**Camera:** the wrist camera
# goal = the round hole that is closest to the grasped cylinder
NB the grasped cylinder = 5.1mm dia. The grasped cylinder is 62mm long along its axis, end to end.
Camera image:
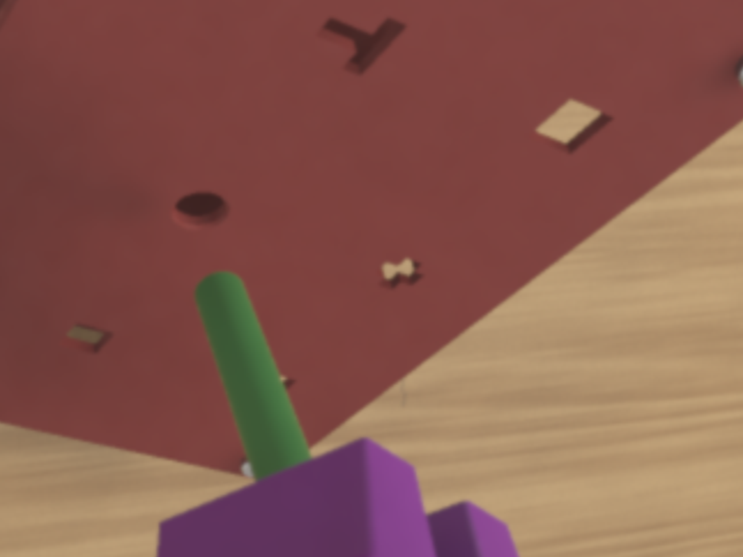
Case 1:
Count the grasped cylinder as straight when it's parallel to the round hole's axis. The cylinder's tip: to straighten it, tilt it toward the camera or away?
Toward, by 17.0°.

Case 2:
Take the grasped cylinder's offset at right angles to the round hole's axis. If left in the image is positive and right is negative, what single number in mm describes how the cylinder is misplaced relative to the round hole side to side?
-0.8 mm

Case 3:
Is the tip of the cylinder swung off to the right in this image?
No.

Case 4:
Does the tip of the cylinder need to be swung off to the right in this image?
Yes.
